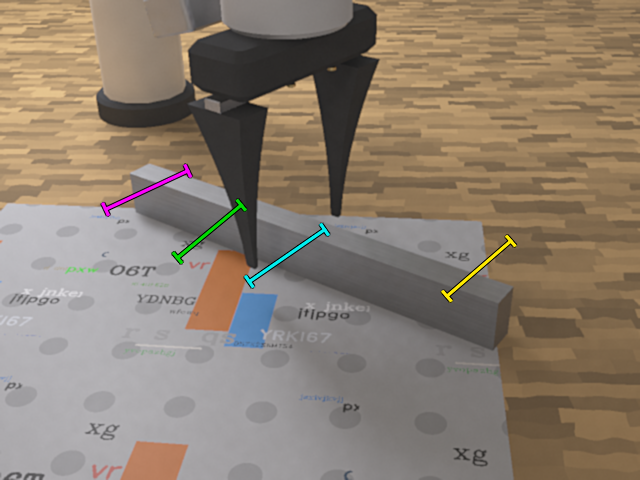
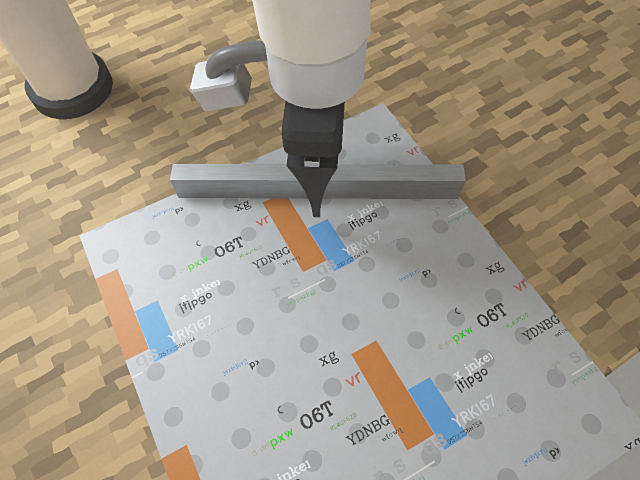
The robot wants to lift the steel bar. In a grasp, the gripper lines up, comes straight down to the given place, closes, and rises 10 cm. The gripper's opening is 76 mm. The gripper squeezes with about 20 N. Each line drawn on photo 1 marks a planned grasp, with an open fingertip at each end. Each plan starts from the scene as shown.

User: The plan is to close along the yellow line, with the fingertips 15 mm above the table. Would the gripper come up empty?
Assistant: Yes.

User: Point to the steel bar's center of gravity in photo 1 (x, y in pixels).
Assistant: [297, 244]

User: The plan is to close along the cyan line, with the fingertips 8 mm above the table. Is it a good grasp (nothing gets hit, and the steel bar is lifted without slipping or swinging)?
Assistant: Yes
